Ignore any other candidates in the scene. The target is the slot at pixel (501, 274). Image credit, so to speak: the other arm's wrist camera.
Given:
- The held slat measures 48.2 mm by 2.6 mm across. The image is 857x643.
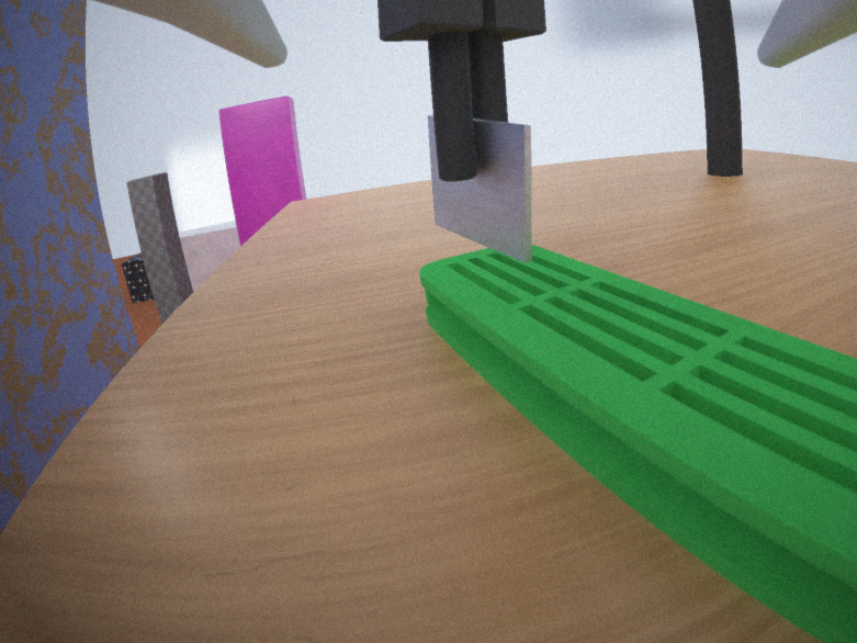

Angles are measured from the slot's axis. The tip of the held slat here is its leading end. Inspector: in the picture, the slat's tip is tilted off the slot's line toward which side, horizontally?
Left
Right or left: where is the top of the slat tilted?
right
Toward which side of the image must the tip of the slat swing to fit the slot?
Right
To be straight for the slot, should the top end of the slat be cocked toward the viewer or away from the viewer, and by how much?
Away from the viewer, 7.4°
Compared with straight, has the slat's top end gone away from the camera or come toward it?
Toward
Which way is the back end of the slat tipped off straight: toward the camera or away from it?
The back end is tipped toward the camera.
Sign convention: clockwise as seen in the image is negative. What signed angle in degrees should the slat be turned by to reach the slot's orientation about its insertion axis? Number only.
-12.6
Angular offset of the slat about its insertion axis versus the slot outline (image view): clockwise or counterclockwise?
counterclockwise
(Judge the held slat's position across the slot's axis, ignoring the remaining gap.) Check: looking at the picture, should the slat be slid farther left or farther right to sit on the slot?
Farther right
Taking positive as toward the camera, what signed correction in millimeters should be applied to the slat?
-3 mm
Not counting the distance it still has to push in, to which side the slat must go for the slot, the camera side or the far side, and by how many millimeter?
To the far side, 3 mm.
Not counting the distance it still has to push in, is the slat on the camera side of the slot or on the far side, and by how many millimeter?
On the camera side, 3 mm.
